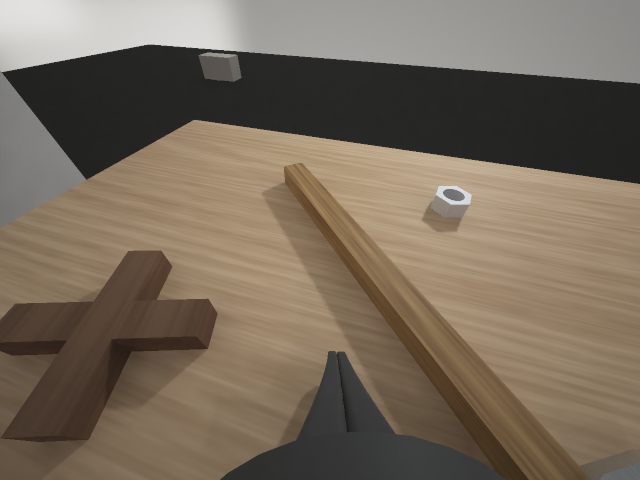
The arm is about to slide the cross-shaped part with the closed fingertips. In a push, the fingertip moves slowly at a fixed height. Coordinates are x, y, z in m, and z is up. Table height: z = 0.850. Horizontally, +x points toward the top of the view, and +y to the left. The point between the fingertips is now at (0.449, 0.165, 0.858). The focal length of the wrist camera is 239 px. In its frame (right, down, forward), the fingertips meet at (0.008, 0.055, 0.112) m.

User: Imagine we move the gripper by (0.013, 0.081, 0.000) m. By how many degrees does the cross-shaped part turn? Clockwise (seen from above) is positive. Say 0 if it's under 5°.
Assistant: 0

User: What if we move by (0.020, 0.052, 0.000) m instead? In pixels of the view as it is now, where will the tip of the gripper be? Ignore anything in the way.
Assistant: (235, 315)

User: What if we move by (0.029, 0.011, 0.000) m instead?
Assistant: (313, 302)

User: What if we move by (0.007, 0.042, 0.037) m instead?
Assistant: (231, 303)

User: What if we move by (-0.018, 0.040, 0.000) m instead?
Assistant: (241, 402)
